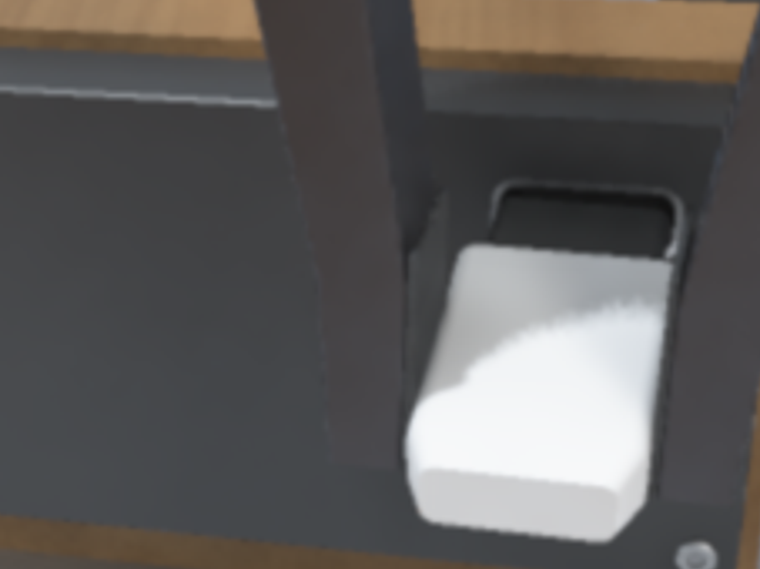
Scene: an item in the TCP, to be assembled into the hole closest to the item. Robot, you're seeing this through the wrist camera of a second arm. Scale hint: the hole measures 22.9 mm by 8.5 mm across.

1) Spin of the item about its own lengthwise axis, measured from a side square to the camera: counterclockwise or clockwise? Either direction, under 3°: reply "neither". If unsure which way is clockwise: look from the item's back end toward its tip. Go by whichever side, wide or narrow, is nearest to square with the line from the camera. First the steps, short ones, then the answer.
Across its tip, its midline runs from (496, 220) to (670, 234)
Square to the camera, that would run from (497, 210) to (668, 244)
So it's rolled about 8° counterclockwise
So: Counterclockwise
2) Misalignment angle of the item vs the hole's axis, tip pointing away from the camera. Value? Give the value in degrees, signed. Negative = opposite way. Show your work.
Tip at (582, 227)
50 mm back along its center line: (519, 491)
If it were straight, that would be at (526, 406)
The difference has a component of 89.3 px away from the camera
At about 7.75 px/mm, that's 89.3 / 7.75 = 11.5 mm
Its back end leans asin(11.5 / 50) = 13° that way, so its tip points toward the camera
So: -13
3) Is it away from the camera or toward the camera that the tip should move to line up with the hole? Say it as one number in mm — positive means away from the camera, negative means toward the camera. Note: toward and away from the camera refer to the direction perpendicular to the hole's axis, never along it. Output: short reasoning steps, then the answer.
Tip at (582, 227), hole at (585, 220)
Gap along the axis ≈ 2.7 mm
Pushed straight in, it lands at (585, 218)
Its miss has a component of 1.2 px toward the camera
Scale that way ≈ 7.28 px/mm
Offset = 1.2 / 7.28 = 0.2 mm
So: 0.2
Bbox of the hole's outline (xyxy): [496, 183, 678, 257]
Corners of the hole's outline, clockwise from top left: (498, 183), (678, 194), (672, 257), (496, 244)
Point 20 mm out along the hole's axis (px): (565, 285)
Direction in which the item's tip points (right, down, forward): [0.27, -0.73, 0.62]
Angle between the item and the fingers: 104°
